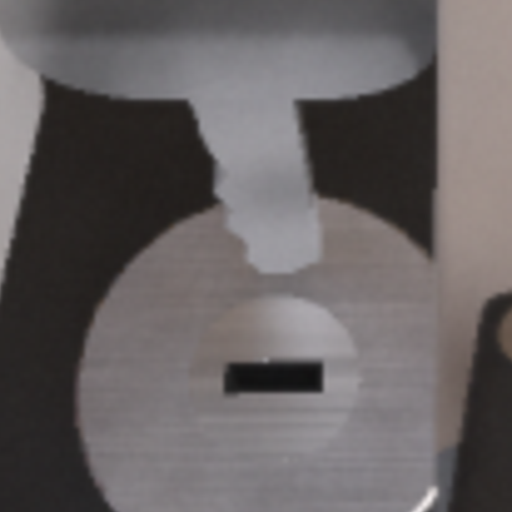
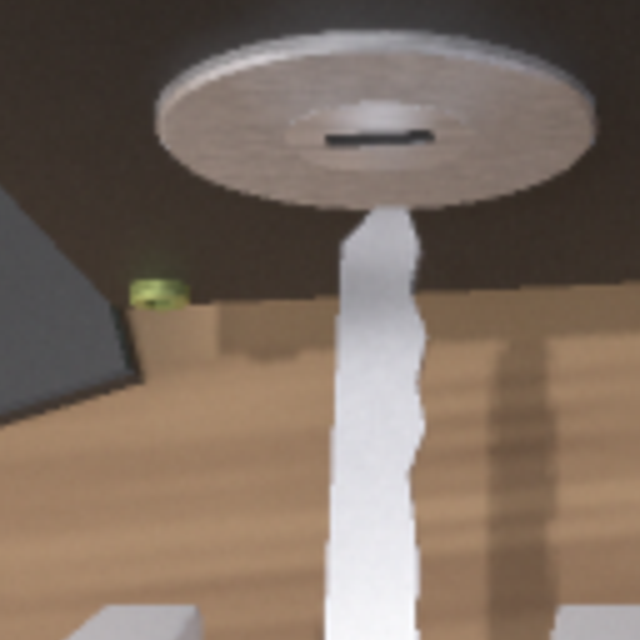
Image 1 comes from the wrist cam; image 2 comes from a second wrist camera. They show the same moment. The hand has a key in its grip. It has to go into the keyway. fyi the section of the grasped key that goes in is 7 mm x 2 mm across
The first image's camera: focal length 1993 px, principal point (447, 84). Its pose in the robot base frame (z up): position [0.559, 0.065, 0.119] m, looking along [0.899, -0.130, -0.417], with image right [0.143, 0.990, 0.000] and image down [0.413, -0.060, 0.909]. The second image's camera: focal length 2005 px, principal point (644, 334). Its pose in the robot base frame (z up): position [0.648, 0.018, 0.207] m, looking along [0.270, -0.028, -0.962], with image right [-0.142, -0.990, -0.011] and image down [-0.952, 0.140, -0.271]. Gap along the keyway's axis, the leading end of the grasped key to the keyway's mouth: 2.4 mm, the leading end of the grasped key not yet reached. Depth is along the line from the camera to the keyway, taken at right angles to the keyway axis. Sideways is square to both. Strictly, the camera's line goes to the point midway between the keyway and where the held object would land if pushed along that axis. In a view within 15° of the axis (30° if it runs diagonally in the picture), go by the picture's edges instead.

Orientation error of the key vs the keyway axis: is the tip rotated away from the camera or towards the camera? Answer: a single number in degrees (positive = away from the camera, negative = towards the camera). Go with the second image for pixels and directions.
0
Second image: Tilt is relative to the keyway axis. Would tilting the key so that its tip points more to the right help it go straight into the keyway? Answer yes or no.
no
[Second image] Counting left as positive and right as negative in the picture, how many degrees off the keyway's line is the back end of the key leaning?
3°
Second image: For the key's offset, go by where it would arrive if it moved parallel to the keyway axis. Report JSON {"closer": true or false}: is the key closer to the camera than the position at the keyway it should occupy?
{"closer": false}
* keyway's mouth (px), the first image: (274, 377)
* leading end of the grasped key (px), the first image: (277, 260)
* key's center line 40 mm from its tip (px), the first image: (224, 29)
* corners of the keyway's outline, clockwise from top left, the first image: (225, 362), (324, 360), (323, 392), (223, 394)
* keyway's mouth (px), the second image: (380, 138)
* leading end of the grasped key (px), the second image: (393, 211)
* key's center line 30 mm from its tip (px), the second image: (378, 617)
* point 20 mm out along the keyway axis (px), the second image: (383, 416)
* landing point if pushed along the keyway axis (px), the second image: (392, 180)
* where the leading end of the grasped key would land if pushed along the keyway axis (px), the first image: (281, 270)
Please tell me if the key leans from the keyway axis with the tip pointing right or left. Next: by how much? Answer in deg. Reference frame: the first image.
left, 3 degrees
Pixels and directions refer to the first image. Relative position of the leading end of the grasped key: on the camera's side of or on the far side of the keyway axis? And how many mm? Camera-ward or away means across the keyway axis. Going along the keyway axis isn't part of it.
far side, 7.8 mm
